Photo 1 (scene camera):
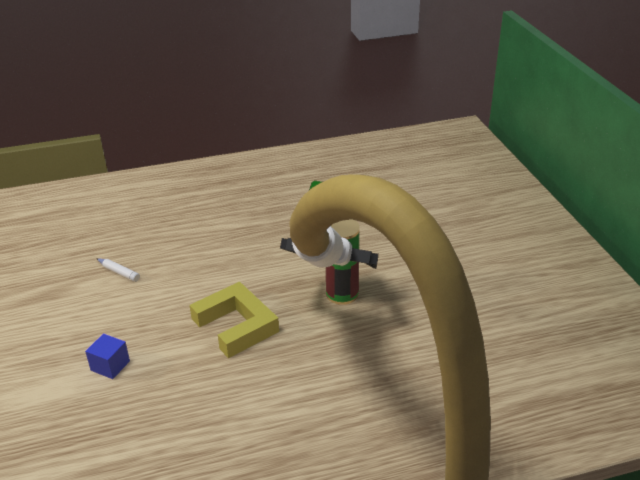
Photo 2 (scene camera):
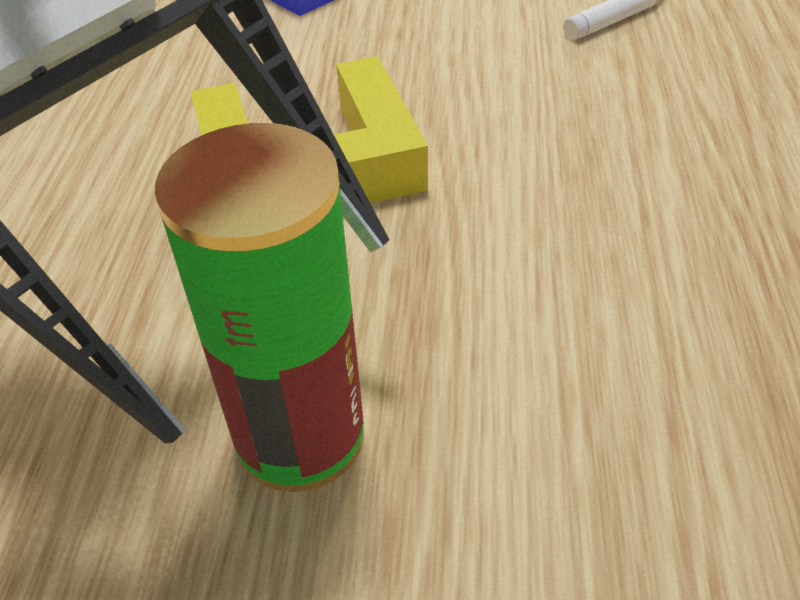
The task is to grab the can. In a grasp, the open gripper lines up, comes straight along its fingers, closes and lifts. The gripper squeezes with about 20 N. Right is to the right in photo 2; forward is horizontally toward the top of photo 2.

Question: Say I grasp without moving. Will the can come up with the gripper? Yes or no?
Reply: Yes
